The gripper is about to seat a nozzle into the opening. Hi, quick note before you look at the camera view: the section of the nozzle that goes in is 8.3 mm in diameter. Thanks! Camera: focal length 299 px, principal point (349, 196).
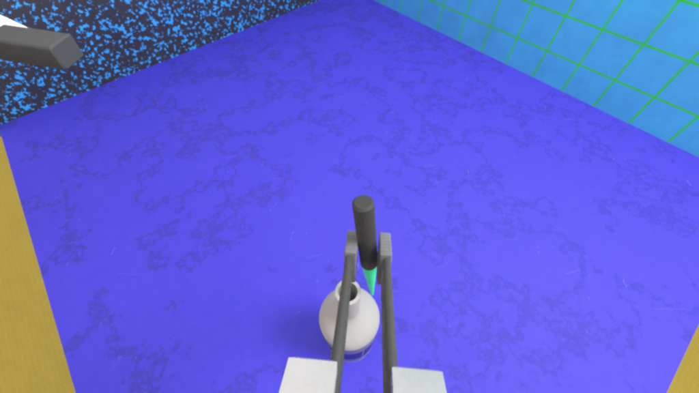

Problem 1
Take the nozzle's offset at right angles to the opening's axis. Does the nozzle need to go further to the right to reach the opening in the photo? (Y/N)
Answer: N
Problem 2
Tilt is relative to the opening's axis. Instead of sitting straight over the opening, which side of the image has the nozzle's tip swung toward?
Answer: Right
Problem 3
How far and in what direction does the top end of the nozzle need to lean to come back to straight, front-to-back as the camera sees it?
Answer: 7° toward the camera
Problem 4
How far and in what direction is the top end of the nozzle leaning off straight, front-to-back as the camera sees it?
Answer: 7° away from the camera
